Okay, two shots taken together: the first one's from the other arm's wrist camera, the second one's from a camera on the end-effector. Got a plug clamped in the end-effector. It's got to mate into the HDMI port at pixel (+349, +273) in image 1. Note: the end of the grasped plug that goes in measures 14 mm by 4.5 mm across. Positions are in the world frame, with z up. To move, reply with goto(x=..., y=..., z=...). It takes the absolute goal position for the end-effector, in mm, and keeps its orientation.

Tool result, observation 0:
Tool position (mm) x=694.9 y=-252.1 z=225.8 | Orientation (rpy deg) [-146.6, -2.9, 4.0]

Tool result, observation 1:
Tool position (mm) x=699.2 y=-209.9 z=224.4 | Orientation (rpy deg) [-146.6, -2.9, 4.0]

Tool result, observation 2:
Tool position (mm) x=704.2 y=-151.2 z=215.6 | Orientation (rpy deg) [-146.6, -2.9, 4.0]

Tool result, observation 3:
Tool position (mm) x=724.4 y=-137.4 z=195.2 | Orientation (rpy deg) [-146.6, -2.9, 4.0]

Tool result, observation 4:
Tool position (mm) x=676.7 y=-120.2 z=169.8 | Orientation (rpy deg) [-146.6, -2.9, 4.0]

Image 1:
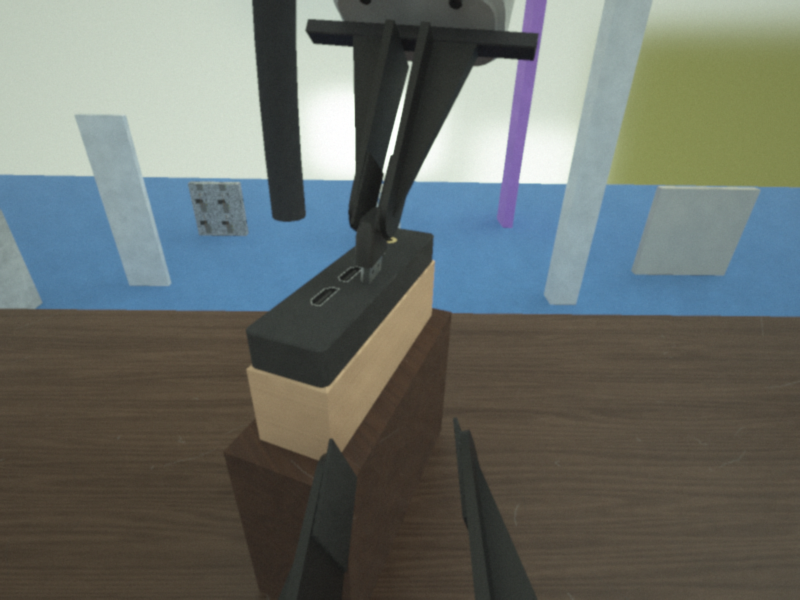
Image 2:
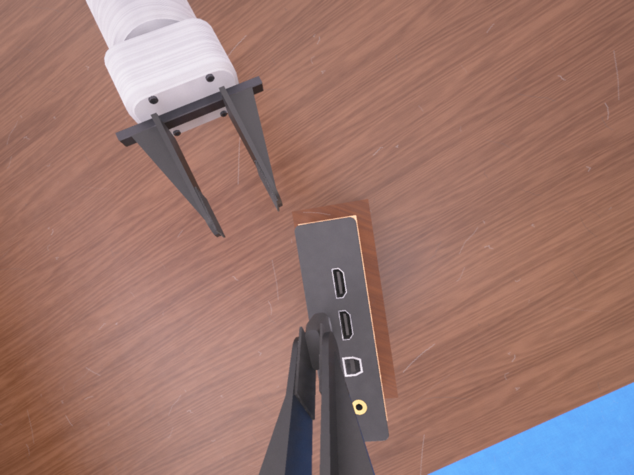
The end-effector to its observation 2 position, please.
goto(x=704.2, y=-151.2, z=215.6)

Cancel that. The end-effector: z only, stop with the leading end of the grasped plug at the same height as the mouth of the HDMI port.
goto(x=676.7, y=-120.2, z=169.2)
